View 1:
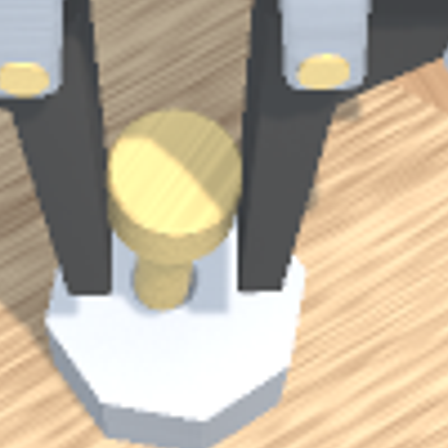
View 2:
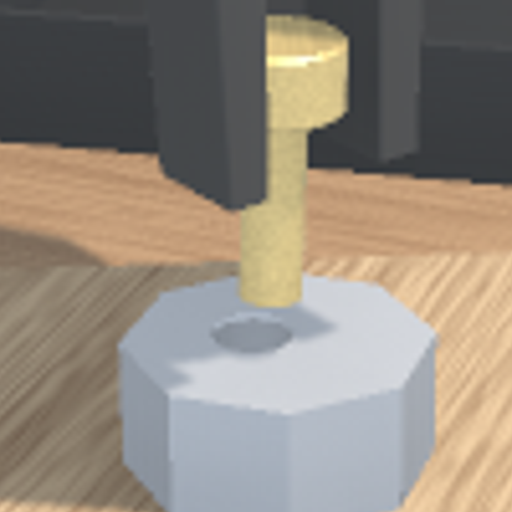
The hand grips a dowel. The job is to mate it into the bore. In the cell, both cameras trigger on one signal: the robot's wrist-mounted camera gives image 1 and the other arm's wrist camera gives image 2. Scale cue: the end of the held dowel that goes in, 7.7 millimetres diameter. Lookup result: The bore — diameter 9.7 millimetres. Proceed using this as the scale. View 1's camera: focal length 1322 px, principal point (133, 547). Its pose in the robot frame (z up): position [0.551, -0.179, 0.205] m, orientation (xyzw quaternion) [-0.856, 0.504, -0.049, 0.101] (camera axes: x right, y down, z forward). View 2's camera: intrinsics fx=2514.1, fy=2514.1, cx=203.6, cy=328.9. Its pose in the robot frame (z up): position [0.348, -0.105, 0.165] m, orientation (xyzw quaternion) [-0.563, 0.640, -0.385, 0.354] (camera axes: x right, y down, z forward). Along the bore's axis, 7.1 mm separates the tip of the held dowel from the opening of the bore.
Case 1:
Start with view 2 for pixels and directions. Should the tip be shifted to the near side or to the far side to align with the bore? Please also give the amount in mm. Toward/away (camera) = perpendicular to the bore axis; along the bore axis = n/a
far side, 3.7 mm
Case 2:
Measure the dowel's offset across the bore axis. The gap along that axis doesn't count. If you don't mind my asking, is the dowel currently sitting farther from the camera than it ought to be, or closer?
closer
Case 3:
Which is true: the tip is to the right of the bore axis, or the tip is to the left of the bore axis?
right
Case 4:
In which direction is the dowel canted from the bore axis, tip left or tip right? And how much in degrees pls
left, 2 degrees
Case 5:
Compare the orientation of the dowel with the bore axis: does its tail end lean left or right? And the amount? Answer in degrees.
right, 2 degrees
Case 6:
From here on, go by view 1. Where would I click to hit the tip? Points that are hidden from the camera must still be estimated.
(161, 285)
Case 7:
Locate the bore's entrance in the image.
(164, 278)
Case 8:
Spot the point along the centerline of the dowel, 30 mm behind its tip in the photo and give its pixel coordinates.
(174, 180)
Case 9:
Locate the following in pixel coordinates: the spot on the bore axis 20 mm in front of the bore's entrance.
(164, 215)
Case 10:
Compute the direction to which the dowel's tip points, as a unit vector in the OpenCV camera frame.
[-0.03, 0.22, 0.97]
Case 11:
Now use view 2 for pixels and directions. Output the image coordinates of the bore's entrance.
(252, 333)
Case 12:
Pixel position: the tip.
(270, 294)
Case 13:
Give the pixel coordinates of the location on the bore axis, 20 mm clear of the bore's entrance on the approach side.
(250, 185)
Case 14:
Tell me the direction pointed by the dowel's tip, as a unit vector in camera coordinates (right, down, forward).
[-0.02, 0.90, 0.43]
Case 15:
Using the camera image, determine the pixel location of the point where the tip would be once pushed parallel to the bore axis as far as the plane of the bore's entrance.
(270, 346)
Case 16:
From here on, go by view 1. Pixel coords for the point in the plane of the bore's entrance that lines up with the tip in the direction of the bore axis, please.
(161, 305)
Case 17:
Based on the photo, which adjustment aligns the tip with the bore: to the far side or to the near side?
far side
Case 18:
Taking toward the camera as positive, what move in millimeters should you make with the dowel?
-4.3 mm
